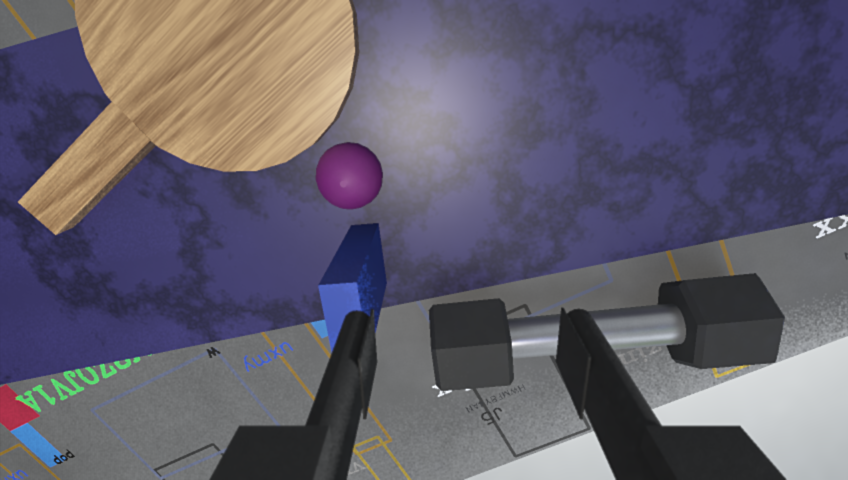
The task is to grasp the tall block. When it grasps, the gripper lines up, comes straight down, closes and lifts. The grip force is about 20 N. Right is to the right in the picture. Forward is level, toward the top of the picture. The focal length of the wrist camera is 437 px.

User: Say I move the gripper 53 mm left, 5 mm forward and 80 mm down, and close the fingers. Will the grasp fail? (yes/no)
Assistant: no

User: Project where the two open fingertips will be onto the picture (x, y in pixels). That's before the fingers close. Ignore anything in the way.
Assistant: [292, 240] and [413, 238]

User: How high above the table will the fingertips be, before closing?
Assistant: 45 mm

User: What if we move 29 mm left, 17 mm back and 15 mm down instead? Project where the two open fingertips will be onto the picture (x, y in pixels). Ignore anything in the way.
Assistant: [307, 351] and [467, 351]

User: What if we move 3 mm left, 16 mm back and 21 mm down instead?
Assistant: [377, 339] and [533, 338]

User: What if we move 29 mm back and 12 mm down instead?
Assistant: [382, 382] and [542, 382]

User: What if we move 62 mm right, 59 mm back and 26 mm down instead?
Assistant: [526, 417] and [668, 417]

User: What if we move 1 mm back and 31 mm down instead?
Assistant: [385, 296] and [537, 295]

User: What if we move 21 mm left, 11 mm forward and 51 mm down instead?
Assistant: [341, 251] and [482, 250]

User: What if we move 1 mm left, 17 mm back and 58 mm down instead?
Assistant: [390, 298] and [521, 297]
